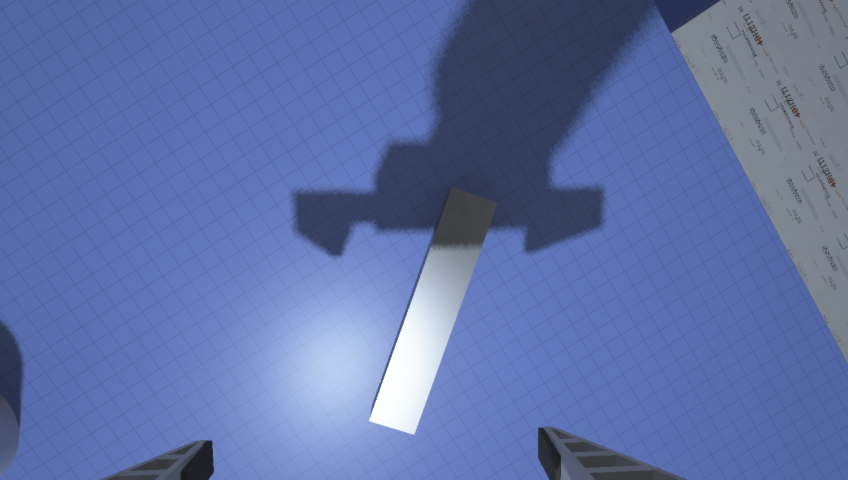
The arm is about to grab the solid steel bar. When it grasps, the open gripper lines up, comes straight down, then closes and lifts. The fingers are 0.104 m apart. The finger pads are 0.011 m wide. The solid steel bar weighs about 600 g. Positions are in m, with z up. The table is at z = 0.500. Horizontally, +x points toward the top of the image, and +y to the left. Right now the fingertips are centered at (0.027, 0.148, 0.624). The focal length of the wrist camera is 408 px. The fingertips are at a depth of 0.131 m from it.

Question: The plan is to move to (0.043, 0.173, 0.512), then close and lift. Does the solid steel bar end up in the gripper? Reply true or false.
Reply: false

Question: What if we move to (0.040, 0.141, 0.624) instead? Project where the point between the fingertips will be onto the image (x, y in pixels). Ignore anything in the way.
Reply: (400, 409)

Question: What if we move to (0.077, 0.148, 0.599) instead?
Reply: (381, 282)

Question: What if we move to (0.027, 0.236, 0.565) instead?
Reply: (193, 378)

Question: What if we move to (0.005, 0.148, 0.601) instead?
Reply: (382, 468)
